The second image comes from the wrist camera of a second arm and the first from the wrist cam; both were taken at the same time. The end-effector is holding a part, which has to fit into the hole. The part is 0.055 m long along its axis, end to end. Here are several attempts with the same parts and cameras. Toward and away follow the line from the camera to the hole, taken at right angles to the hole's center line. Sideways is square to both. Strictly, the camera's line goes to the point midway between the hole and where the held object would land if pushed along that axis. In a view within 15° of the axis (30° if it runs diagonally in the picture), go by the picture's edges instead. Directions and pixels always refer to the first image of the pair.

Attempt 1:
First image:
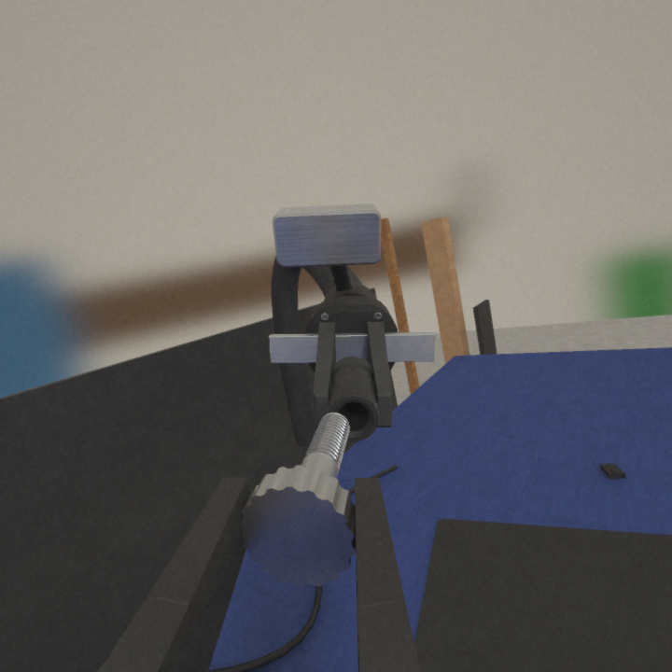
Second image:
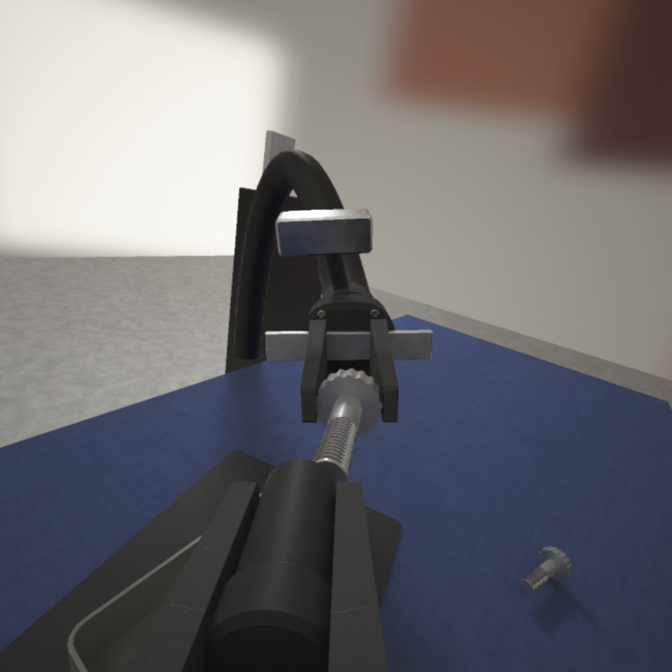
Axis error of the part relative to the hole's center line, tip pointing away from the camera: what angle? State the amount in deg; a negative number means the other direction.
0

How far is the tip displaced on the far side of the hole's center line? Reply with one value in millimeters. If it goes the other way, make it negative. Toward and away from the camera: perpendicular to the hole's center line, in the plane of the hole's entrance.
0.1

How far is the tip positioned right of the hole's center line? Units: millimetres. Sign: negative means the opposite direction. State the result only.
-7.0

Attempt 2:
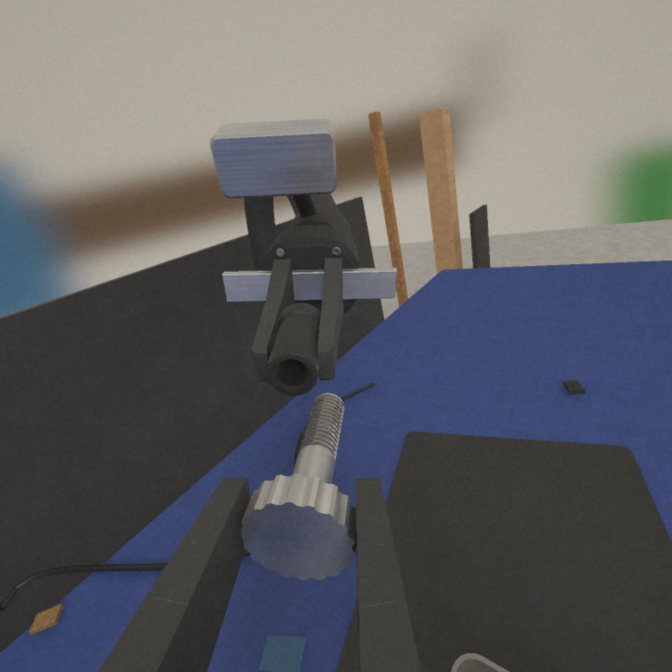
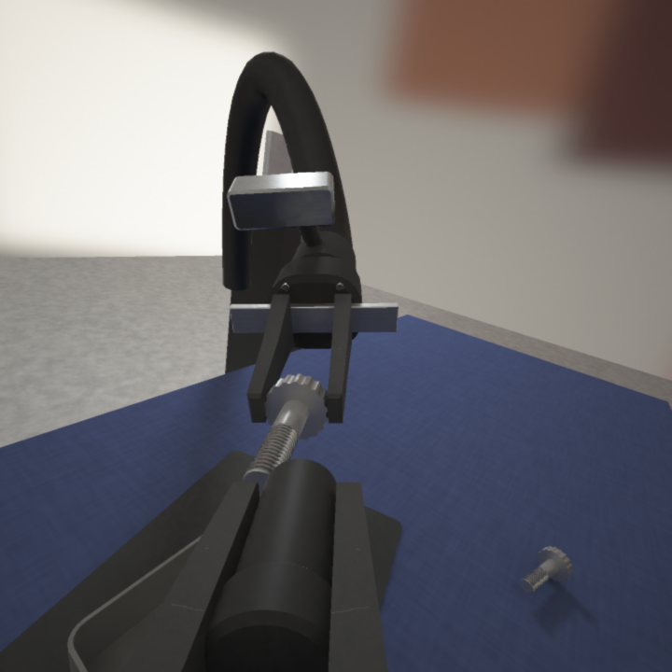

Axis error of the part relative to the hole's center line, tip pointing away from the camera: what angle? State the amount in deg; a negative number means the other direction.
2

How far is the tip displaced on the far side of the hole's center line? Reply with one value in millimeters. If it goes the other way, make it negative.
4.0

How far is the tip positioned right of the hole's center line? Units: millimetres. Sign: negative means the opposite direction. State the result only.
15.7

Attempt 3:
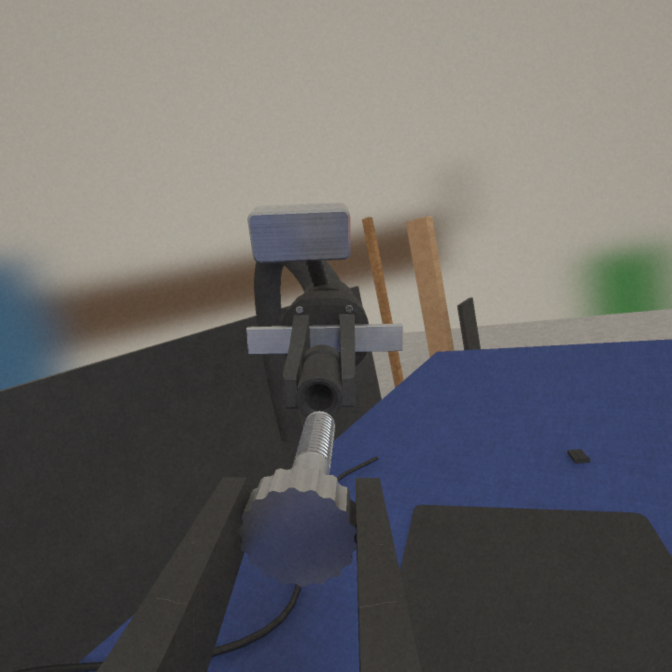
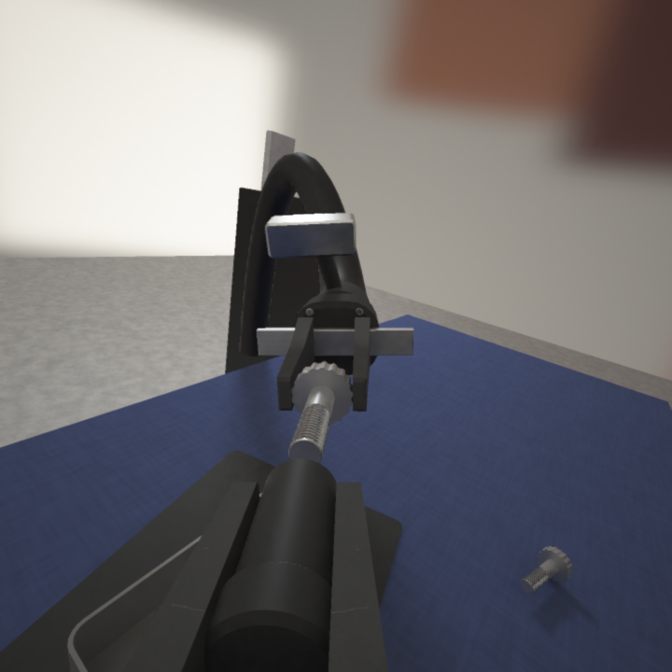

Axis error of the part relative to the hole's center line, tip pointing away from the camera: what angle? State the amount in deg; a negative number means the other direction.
0

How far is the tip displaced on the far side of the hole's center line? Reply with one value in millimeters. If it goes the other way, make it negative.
1.3

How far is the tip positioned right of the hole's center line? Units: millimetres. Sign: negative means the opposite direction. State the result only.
1.4

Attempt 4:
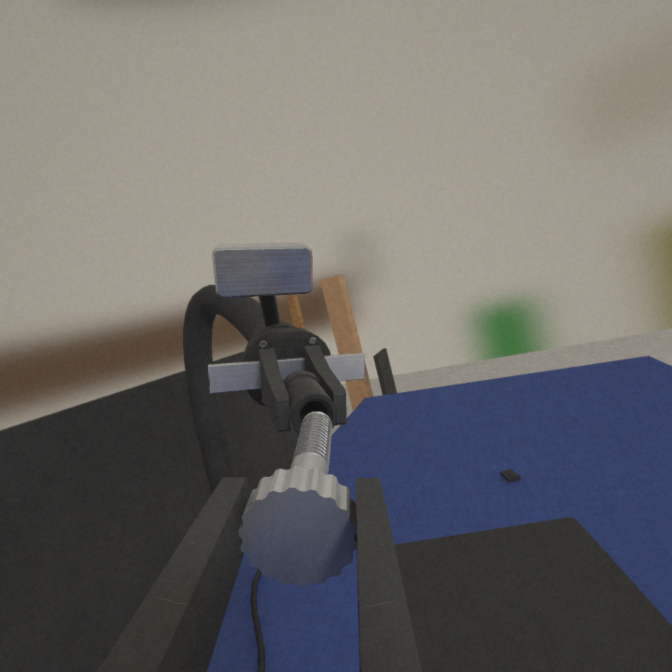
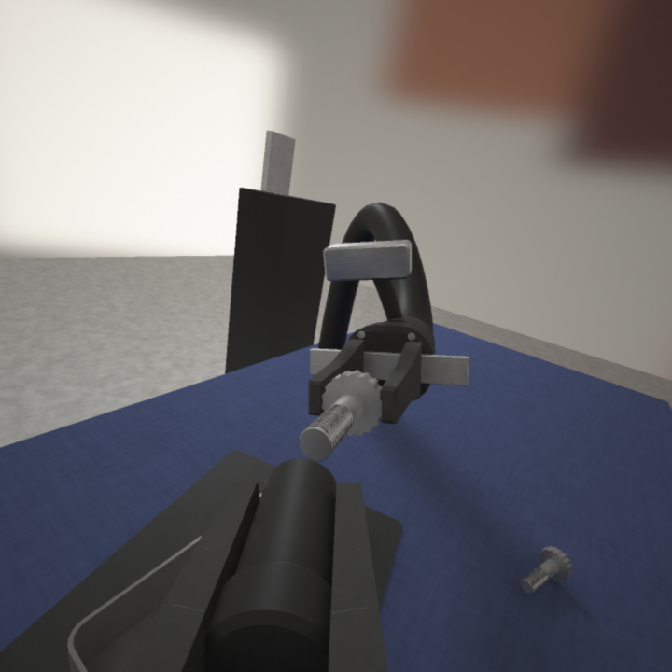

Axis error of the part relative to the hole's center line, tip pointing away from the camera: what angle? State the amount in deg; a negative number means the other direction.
-1

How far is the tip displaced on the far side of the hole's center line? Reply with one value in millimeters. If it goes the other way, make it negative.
-3.8

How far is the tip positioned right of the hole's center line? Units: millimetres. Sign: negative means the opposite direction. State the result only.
-0.8

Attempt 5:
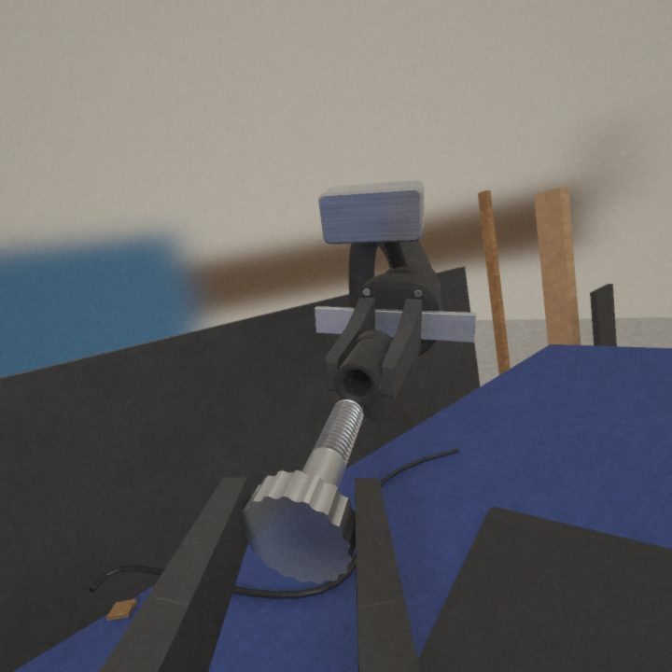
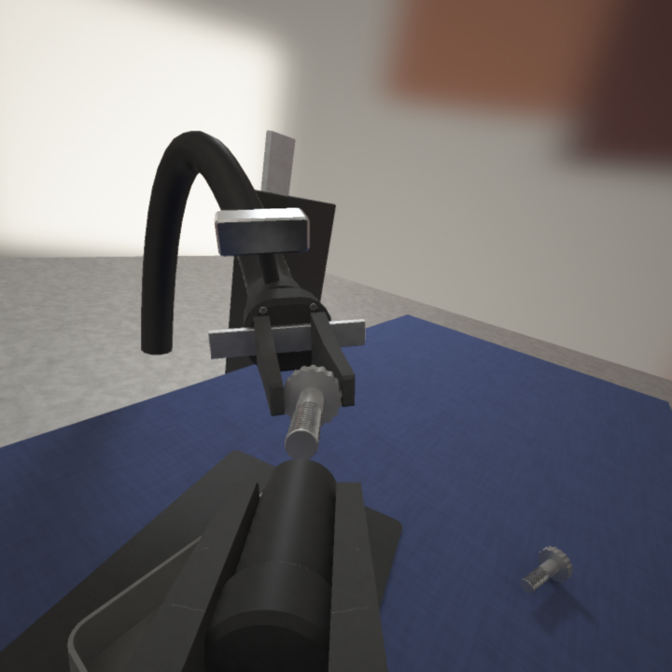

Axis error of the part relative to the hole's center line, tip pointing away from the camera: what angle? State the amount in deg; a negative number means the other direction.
-4

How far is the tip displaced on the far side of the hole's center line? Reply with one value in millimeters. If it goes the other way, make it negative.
-1.3

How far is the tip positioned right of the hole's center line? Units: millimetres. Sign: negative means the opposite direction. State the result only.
2.6
